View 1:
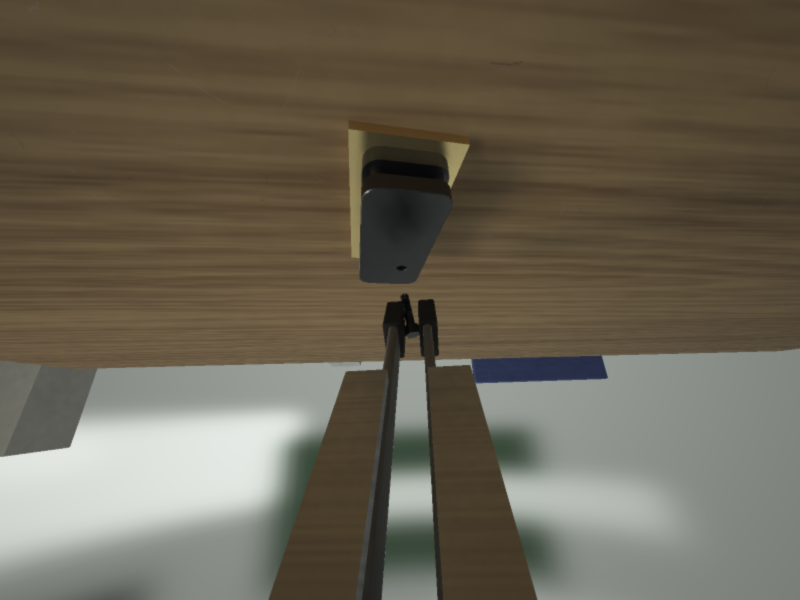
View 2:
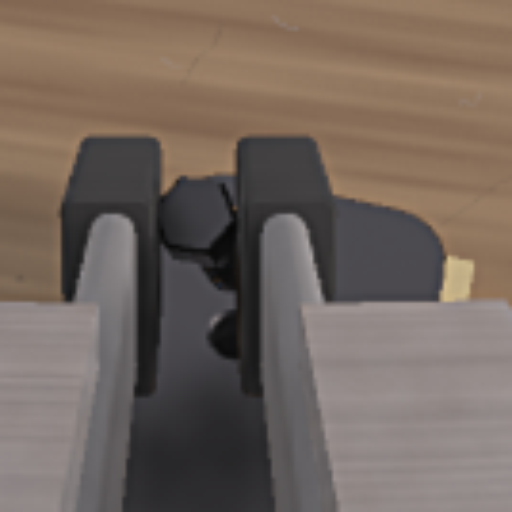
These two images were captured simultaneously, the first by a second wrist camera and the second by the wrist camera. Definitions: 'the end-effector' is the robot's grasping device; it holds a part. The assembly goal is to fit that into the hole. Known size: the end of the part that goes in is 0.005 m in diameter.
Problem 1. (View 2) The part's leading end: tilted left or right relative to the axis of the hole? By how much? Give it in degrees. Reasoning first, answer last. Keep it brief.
Leading end at (229, 272)
20 mm back along its center line: (201, 227)
If it were straight, that would be at (234, 191)
The difference has a component of 29.9 px left
At about 9.64 px/mm, that's 29.9 / 9.64 = 3.1 mm
Its rear end leans asin(3.1 / 20) = 9° that way, so its leading end points right
Answer: 9 degrees right

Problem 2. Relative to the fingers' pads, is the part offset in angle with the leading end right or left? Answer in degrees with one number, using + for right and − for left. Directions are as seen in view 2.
9

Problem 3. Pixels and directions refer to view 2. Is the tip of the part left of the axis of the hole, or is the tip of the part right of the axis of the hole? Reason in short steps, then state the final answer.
Leading end at (229, 272), hole at (234, 334)
Gap along the axis ≈ 17.0 mm
Pushed straight in, it lands at (226, 329)
Its miss has a component of 7.9 px left
Scale that way ≈ 7.95 px/mm
Offset = 7.9 / 7.95 = 1.0 mm
Answer: left

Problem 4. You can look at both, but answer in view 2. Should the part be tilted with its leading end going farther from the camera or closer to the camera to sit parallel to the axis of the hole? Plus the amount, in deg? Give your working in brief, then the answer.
Leading end at (229, 272)
20 mm back along its center line: (201, 227)
If it were straight, that would be at (234, 191)
The difference has a component of 35.1 px closer to the camera
At about 8.51 px/mm, that's 35.1 / 8.51 = 4.1 mm
Its rear end leans asin(4.1 / 20) = 12° that way, so its leading end points farther from the camera
Answer: 12 degrees closer
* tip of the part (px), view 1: (404, 295)
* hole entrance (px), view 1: (401, 268)
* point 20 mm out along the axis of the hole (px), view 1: (402, 300)
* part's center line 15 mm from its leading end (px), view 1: (409, 318)
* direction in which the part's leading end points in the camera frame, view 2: [0.16, 0.42, 0.89]
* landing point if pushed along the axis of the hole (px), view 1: (403, 268)

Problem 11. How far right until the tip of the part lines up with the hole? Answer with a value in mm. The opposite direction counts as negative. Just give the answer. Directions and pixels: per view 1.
-1.0

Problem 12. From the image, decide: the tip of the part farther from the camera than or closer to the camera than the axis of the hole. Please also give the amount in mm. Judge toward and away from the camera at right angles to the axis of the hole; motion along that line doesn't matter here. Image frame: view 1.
0.7 mm farther
